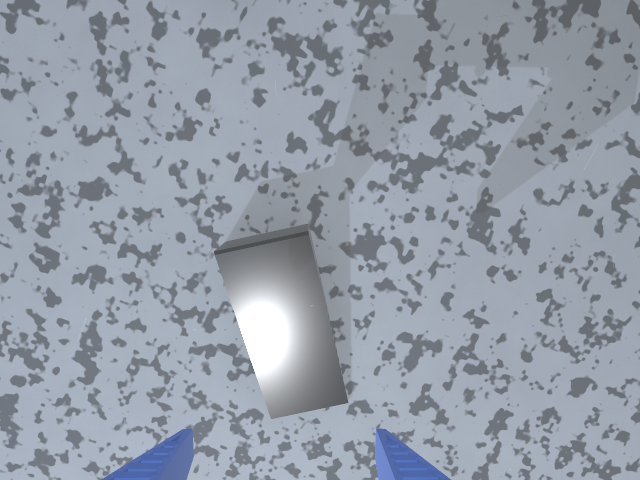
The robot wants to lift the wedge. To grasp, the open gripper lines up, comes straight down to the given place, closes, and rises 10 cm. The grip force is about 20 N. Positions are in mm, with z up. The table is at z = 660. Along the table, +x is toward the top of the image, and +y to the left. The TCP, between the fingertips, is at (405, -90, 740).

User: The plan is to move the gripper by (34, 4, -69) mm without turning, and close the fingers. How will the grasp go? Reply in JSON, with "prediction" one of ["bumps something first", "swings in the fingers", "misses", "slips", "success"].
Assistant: {"prediction": "success"}

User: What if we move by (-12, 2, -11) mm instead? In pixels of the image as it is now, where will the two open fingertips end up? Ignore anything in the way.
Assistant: (196, 451) and (365, 450)
